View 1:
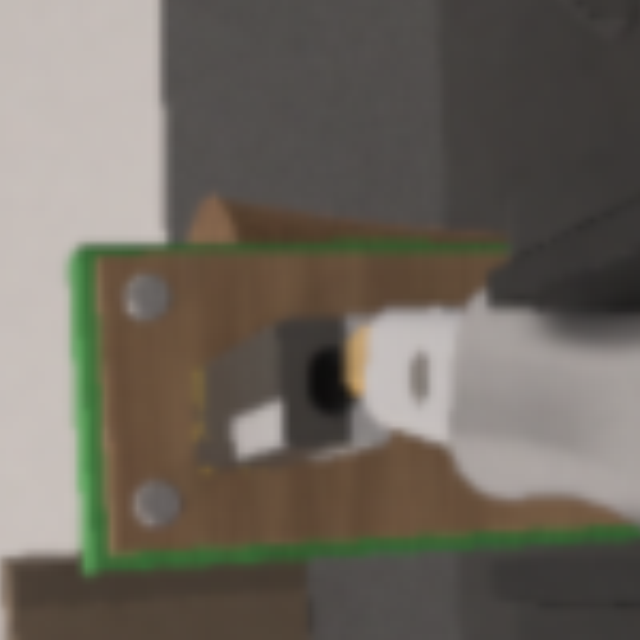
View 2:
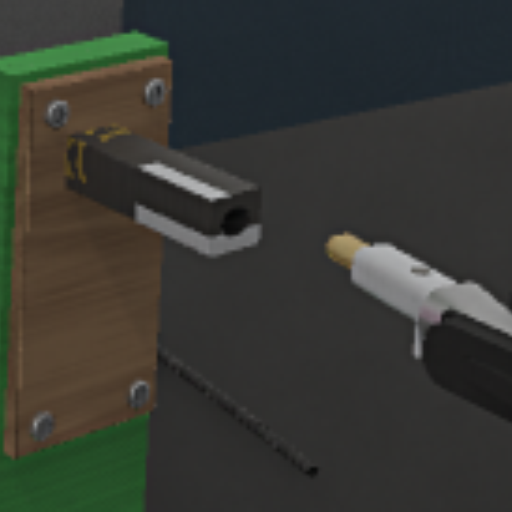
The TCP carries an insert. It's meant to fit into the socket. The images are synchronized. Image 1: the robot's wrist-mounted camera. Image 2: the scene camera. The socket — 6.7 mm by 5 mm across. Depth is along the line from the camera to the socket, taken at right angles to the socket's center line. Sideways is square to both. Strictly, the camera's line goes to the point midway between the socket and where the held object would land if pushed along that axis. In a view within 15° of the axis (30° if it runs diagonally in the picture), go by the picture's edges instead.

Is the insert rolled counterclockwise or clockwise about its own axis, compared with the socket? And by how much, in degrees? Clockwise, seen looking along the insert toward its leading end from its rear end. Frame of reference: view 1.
Clockwise, 3°
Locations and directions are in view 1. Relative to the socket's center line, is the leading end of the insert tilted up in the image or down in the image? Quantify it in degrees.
Up, 9°
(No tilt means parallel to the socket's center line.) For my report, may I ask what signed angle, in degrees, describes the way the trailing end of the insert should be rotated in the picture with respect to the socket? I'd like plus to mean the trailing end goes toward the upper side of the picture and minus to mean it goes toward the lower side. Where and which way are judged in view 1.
+9°
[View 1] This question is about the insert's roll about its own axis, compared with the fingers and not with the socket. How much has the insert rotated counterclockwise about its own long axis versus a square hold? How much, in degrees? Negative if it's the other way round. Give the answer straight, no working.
0
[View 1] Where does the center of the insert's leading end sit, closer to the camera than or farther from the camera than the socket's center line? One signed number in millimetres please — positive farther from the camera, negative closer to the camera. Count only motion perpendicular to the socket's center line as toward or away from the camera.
-4.8
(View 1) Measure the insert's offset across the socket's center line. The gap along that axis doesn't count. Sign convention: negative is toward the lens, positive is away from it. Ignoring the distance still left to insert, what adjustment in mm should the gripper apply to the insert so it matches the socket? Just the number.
4.8
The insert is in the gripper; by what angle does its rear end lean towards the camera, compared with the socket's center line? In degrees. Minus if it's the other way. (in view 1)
4
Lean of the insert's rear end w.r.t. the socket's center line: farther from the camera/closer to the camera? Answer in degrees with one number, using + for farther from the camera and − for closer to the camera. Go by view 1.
-4
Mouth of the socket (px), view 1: (333, 381)
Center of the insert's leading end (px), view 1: (372, 361)
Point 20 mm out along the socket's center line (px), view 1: (398, 356)
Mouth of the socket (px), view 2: (235, 221)
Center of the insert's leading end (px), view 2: (339, 246)
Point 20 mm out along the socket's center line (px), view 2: (313, 257)
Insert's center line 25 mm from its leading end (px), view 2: (429, 298)
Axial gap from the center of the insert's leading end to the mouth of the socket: 27.3 mm
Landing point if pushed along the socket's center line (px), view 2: (231, 198)
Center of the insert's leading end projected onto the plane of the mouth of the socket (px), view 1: (286, 395)
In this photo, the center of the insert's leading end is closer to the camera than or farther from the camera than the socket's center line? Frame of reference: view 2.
Closer
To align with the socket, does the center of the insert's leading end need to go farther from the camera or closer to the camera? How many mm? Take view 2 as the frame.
Farther, 3.2 mm
